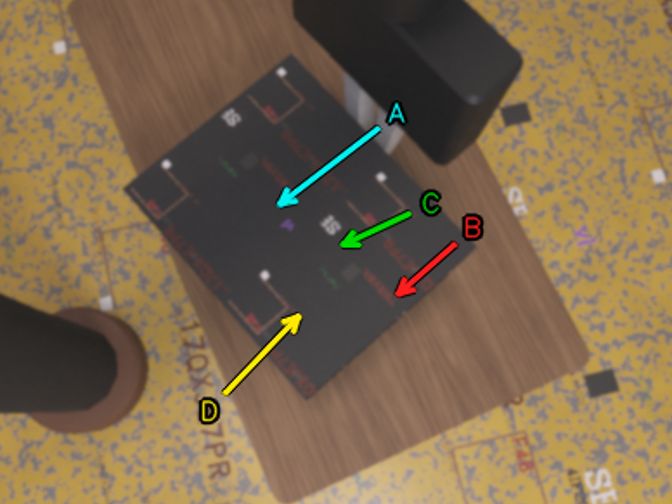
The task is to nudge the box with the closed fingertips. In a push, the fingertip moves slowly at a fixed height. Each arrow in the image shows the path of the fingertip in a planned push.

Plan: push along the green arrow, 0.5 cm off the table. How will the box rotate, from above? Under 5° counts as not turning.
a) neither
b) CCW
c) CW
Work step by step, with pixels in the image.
The push goes from (408, 214) to (343, 244).
In the image, it goes mostly left.
The center of mass is at (300, 242). Projected to the push's height, it's at (302, 260).
The push's line passes through the center of mass.
Pushing left, through the center of mass, slides it with almost no turn.
Answer: a
